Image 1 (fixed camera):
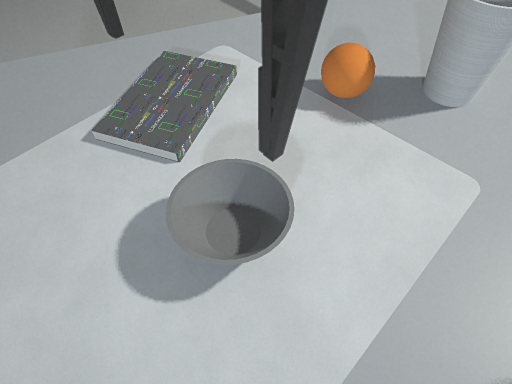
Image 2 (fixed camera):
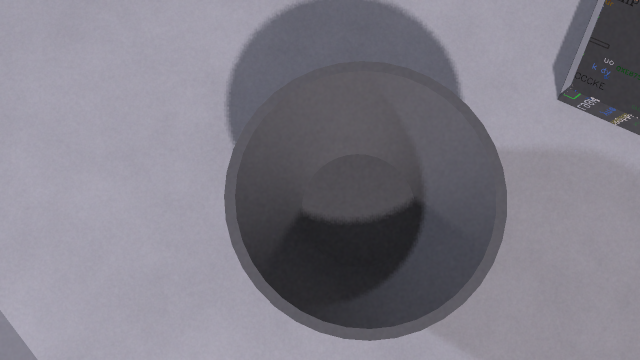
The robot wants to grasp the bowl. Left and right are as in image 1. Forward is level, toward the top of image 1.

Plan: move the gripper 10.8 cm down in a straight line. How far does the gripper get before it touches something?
All the way
